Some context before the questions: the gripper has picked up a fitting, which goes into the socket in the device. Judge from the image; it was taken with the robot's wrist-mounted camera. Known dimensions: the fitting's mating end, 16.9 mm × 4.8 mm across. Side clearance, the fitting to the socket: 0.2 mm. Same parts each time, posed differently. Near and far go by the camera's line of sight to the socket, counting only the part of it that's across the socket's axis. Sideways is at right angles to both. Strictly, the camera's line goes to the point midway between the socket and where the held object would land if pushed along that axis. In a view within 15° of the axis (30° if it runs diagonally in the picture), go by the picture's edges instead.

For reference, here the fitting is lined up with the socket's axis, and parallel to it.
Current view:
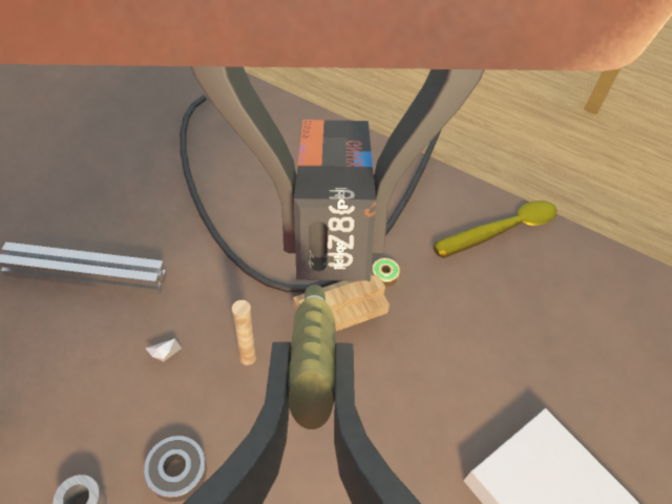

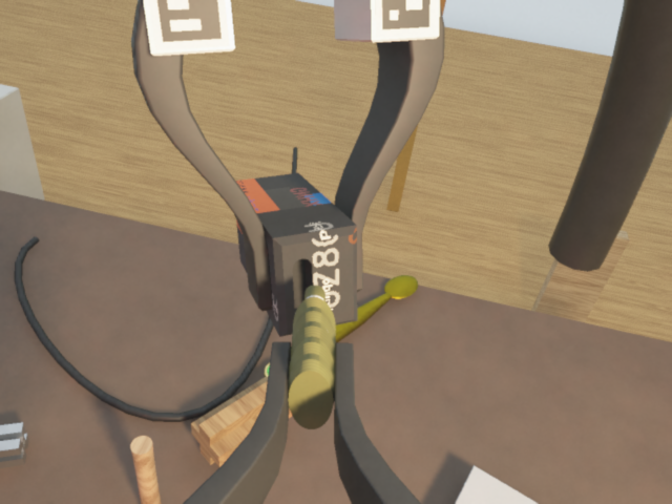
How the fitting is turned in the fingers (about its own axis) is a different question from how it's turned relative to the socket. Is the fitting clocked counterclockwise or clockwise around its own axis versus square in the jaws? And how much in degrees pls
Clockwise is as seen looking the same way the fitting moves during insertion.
0.0°

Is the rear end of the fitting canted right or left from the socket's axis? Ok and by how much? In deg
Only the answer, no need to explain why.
24.0° left

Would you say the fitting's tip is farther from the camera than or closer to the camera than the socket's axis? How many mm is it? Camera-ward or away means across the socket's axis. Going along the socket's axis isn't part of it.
2.0 mm farther
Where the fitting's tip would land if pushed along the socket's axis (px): (305, 296)

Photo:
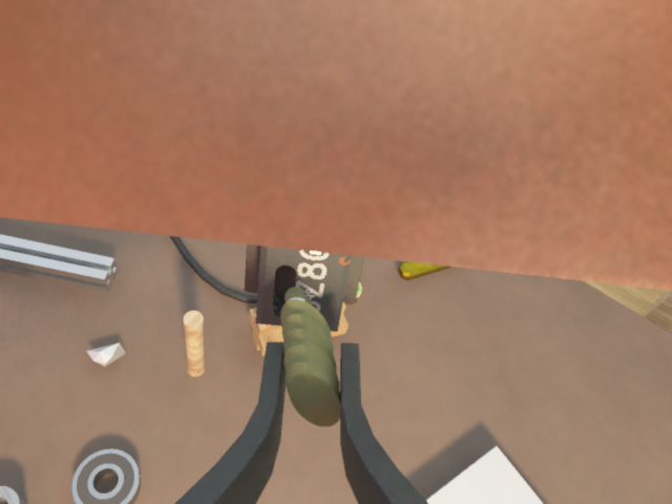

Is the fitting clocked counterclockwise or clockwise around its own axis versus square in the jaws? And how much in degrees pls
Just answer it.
21.1° counterclockwise

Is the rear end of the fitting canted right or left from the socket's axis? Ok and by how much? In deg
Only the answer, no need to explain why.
7.4° right

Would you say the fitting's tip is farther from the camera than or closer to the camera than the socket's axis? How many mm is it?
0.7 mm farther
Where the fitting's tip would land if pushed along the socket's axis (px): (305, 296)

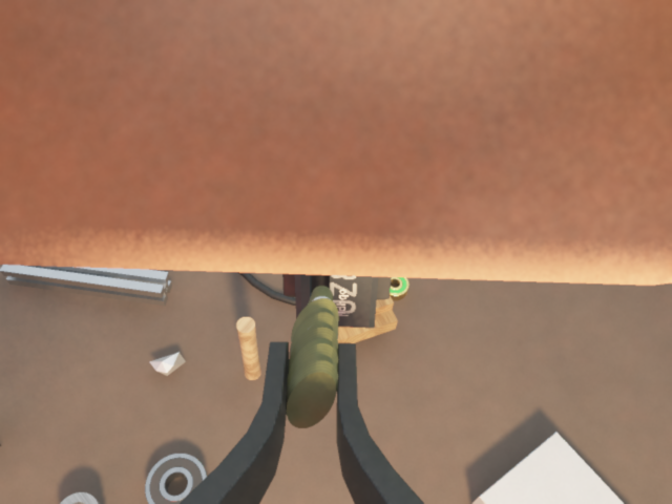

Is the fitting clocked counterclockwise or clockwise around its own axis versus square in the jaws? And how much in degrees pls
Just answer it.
16.7° clockwise

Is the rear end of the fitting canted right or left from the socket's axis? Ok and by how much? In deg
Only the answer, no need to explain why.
1.3° right

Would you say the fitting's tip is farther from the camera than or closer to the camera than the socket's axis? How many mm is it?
4.9 mm closer
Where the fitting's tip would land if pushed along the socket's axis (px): (317, 279)

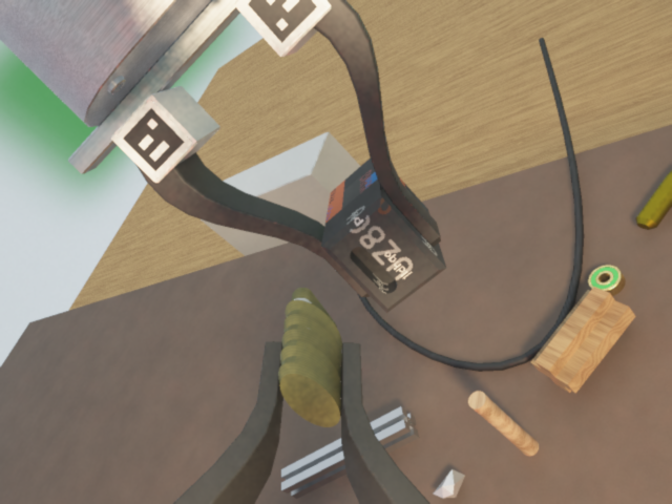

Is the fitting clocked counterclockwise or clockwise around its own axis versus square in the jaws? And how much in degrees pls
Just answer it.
30.0° counterclockwise

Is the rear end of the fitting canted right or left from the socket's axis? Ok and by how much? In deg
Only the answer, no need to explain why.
2.7° right

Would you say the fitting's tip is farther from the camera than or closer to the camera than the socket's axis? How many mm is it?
0.7 mm farther
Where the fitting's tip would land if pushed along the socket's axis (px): (321, 269)

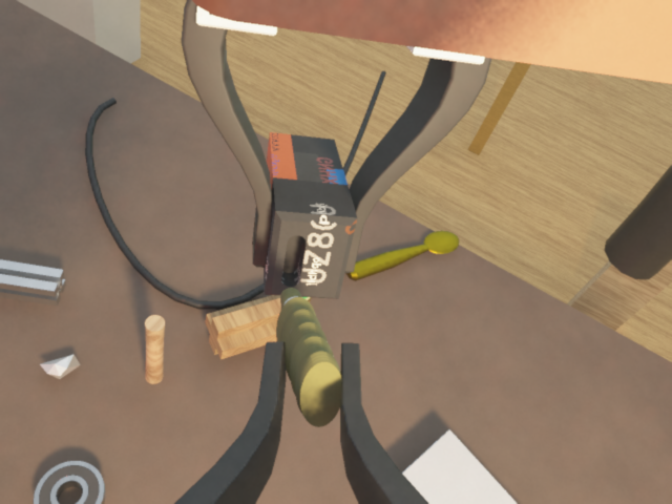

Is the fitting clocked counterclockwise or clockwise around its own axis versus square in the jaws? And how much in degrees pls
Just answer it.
0.6° counterclockwise

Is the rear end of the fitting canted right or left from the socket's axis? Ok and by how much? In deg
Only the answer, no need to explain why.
10.3° right

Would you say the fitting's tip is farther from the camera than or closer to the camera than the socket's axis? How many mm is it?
0.3 mm farther
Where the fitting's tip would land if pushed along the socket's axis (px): (286, 263)

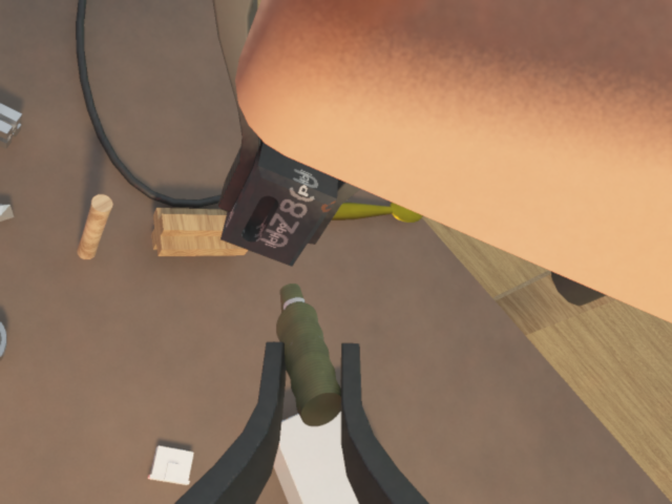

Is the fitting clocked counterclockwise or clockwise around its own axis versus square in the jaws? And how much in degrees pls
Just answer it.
1.5° clockwise

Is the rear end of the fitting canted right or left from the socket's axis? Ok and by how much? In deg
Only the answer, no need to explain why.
19.8° right

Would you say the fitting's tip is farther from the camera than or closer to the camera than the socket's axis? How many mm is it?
2.8 mm farther
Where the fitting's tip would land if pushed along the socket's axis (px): (297, 233)

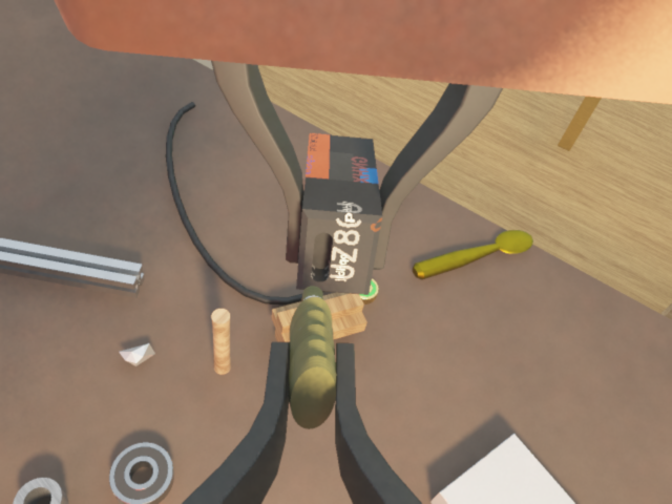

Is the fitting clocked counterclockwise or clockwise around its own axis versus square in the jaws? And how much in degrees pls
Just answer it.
6.2° clockwise

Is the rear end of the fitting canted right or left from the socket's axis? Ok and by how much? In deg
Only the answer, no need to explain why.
3.4° right

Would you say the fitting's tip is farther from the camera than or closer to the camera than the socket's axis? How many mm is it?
2.6 mm closer
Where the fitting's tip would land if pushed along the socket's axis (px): (313, 250)
